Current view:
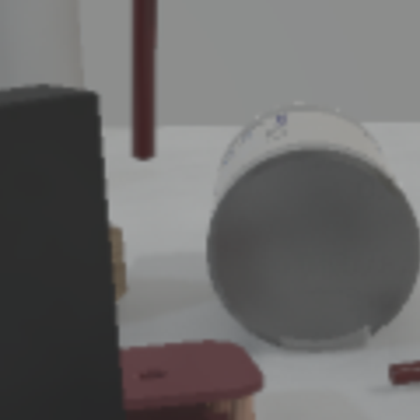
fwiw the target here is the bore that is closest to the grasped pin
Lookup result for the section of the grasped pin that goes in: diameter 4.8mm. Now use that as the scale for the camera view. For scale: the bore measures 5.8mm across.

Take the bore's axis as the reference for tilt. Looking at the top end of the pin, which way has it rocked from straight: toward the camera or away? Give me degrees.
Toward the camera, 13°
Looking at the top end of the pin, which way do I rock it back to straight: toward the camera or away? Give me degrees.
Away from the camera, 13°
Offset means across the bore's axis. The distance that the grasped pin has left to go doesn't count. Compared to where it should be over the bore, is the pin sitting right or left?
right
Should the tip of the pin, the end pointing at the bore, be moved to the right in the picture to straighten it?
Yes
